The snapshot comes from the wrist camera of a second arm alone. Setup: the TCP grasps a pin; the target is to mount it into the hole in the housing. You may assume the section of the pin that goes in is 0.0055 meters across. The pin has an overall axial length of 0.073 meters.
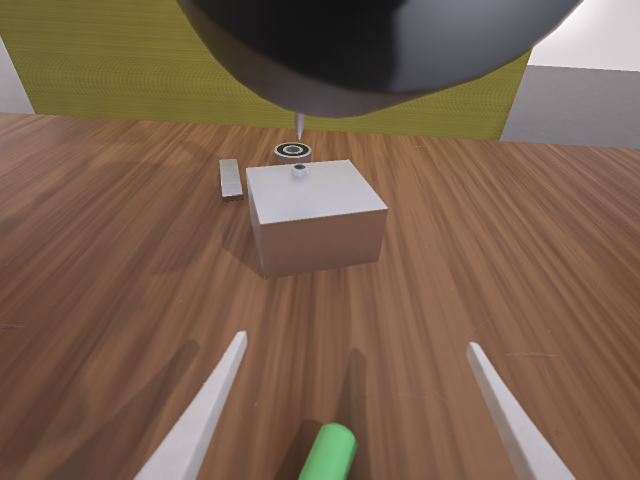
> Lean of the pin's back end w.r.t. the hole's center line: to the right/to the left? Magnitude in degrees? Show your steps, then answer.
Bottom at [299, 139]
10 mm back along its center line: [299, 121]
If it were straight, that would be at [299, 121]
The difference has a component of 0.2 px to the left
At about 1.82 px/mm, that's 0.2 / 1.82 = 0.1 mm
Its back end leans asin(0.1 / 10) = 1° that way, so its bottom points to the right
So: 1° left

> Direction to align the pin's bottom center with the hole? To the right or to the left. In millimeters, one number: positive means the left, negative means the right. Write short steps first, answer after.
Bottom at [299, 139], hole at [299, 166]
Gap along the axis ≈ 16.9 mm
Pushed straight in, it lands at [299, 166]
Its miss has a component of 0.2 px to the left
Scale that way ≈ 1.68 px/mm
Offset = 0.2 / 1.68 = 0.1 mm
So: -0.1
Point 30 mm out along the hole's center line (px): [300, 116]
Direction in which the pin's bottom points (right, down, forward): [-0.03, 0.84, 0.54]
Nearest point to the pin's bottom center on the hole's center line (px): [299, 139]
